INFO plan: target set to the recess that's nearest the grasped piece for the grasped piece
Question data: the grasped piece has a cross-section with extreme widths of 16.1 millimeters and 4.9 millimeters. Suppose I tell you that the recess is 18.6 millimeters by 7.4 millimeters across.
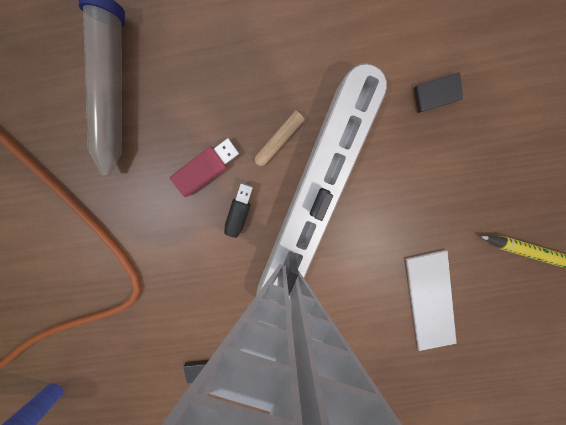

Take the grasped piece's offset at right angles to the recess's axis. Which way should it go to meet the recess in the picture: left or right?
Right
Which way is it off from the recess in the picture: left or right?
Left
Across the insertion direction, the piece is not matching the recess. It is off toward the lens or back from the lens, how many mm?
Toward the lens, 3 mm.
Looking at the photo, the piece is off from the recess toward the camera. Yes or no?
Yes
